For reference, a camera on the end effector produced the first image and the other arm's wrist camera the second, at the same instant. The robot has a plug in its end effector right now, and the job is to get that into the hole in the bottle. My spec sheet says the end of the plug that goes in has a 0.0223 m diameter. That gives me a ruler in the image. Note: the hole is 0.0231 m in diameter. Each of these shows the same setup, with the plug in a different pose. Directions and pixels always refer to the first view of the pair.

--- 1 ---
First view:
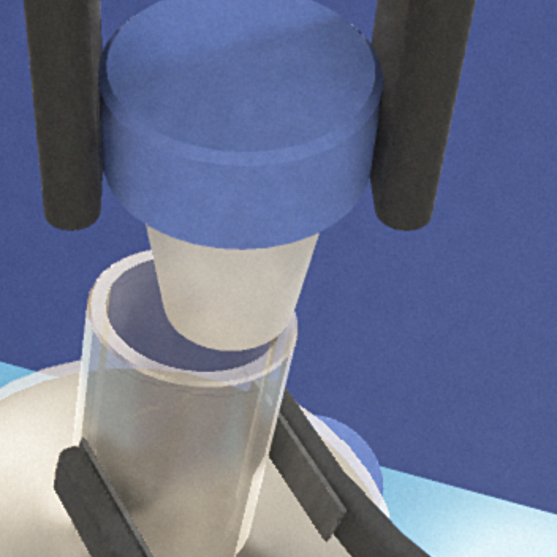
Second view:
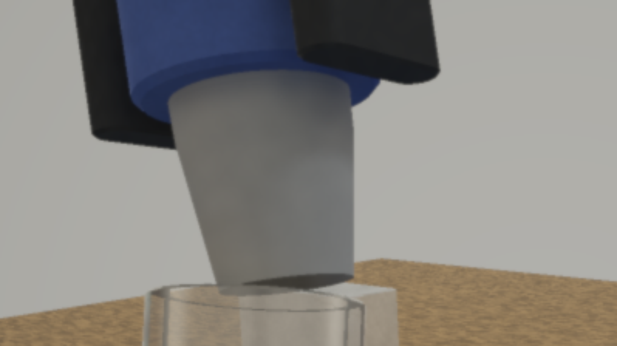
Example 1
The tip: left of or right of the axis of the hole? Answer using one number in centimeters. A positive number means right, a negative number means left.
0.4

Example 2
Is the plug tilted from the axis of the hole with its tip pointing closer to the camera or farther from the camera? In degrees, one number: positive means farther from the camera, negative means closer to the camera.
9

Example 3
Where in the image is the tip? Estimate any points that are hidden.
(228, 300)

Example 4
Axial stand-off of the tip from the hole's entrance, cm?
0.2 cm

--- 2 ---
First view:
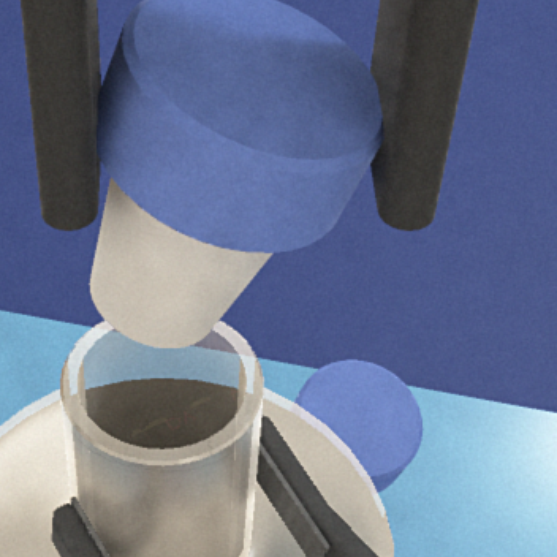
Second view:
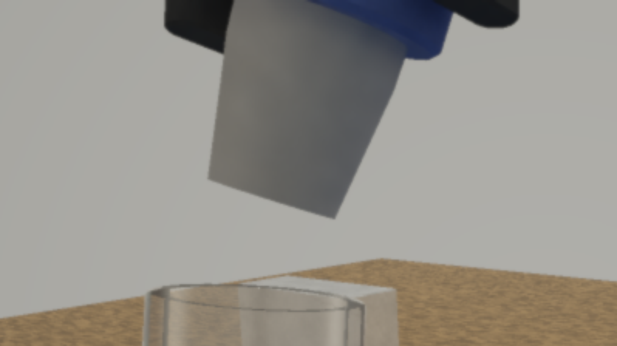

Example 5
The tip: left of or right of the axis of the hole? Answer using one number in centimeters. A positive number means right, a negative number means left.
-0.1

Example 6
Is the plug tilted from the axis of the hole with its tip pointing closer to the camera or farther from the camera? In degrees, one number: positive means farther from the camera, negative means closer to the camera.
-1

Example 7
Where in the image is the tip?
(153, 297)

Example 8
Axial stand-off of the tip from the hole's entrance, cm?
1.4 cm

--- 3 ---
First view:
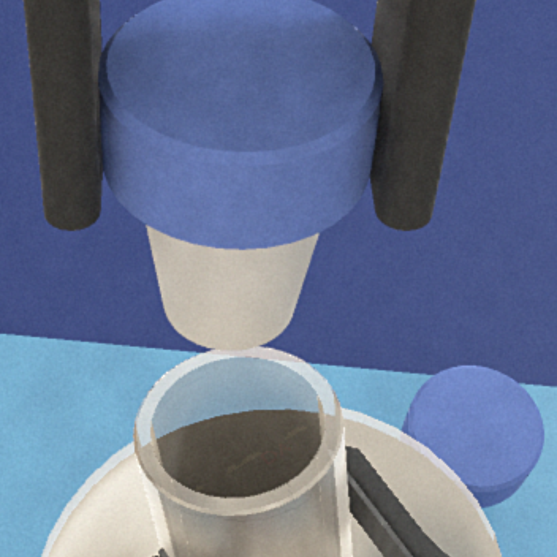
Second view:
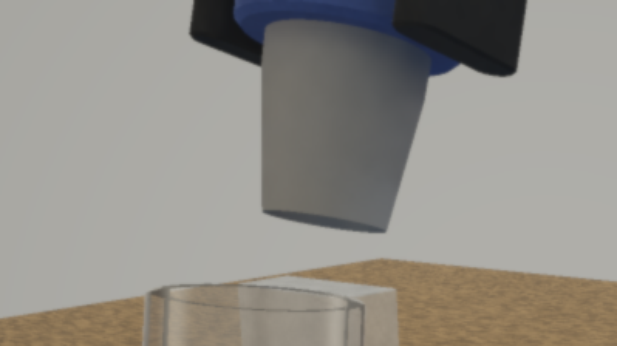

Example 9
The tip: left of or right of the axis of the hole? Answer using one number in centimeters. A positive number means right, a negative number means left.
0.2

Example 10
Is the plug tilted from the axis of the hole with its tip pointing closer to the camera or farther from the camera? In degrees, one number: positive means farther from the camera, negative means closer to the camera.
1

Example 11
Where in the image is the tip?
(228, 300)

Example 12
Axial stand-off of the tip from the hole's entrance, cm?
1.2 cm
